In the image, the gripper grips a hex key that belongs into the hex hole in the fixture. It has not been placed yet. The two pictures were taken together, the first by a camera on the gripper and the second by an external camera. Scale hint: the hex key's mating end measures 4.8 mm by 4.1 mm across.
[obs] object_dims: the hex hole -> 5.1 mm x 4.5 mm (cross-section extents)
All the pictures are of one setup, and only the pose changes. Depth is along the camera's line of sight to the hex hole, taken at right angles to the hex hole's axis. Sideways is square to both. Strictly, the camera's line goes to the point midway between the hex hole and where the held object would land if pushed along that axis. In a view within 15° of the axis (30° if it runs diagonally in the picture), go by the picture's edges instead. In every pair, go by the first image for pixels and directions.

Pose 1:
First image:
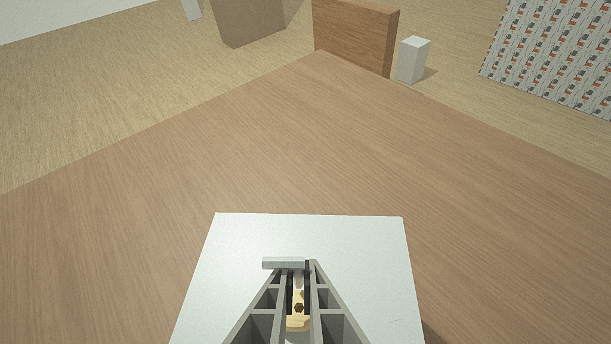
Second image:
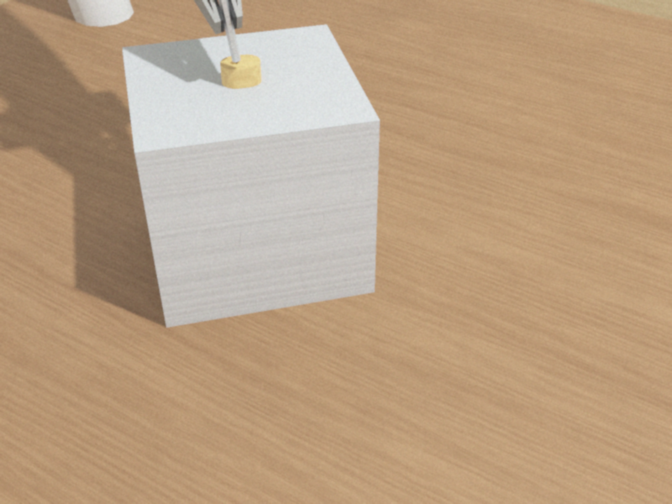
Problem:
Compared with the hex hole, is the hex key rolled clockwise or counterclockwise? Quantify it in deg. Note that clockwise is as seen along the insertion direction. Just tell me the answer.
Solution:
Counterclockwise, 5 deg

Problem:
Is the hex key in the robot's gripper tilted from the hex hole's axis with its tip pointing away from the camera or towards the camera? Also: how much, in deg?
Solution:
Away, 9 deg

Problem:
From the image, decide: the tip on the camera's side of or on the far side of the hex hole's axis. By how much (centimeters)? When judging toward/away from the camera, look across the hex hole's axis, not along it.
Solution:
Far side, 0.8 cm

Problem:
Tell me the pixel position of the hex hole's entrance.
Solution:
(298, 307)

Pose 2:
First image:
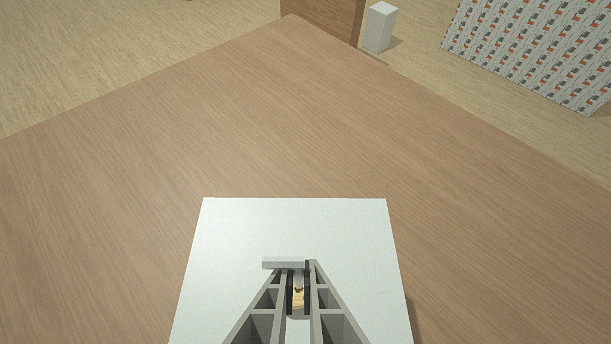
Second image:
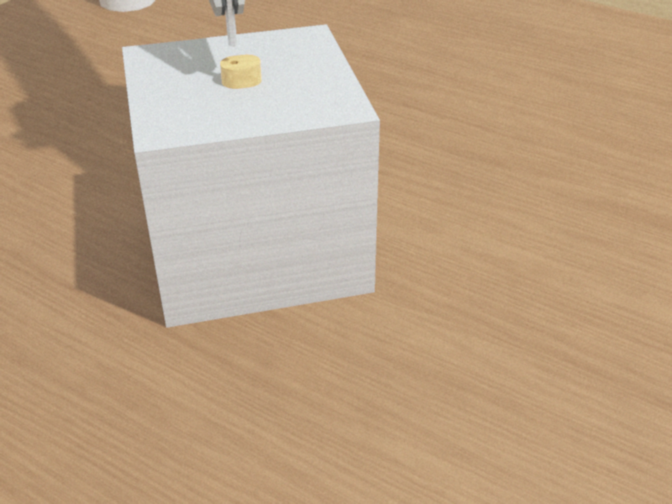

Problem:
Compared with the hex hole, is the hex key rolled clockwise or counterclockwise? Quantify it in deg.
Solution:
0 deg

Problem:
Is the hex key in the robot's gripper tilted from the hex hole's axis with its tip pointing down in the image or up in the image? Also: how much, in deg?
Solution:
0 deg

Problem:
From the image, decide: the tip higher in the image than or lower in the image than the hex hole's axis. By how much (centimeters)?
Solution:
0.0 cm

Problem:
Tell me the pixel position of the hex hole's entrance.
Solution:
(298, 288)

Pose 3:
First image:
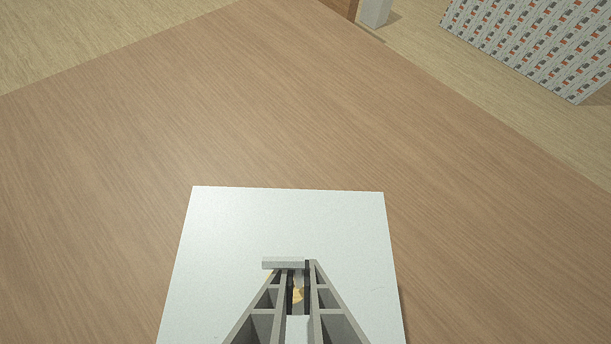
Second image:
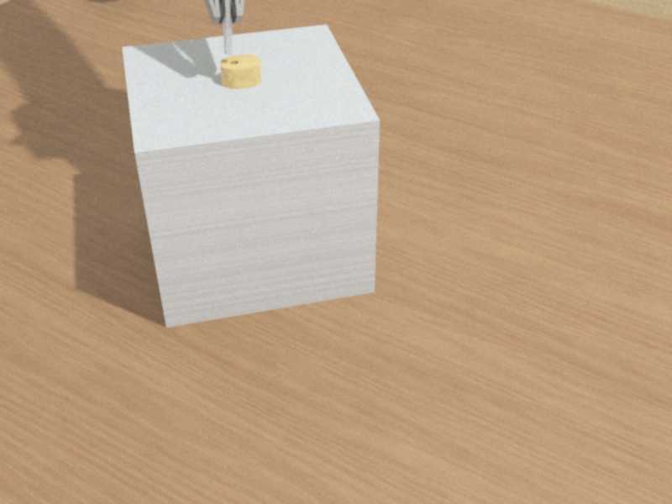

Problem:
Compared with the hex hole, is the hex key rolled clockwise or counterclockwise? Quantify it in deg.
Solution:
0 deg

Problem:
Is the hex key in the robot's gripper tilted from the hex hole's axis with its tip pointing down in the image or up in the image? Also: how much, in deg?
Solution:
Down, 5 deg

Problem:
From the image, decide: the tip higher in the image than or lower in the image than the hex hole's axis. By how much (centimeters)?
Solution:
0.0 cm

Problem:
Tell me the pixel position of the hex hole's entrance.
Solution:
(292, 285)

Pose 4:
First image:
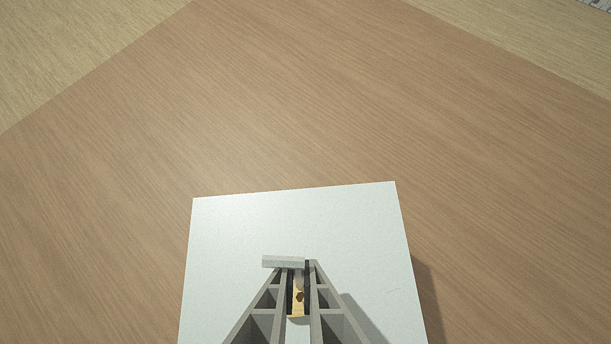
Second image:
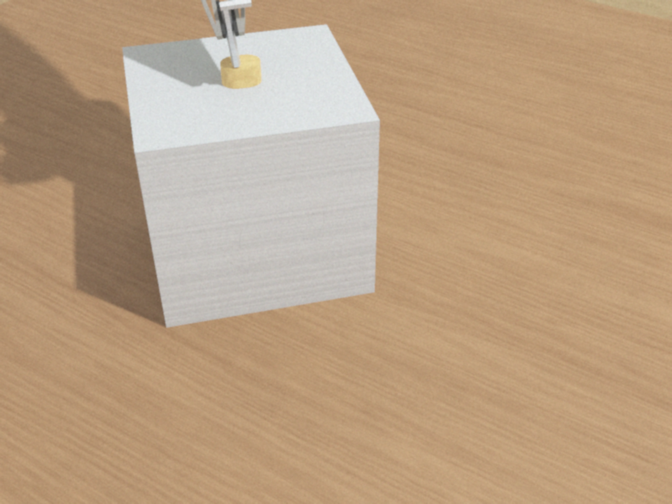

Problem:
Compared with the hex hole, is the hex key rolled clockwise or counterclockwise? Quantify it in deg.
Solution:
Clockwise, 6 deg

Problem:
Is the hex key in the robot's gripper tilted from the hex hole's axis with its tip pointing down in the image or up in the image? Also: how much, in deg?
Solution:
Down, 11 deg

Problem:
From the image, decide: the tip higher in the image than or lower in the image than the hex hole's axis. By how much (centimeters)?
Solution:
Higher, 0.6 cm

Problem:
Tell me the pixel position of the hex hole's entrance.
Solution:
(300, 297)
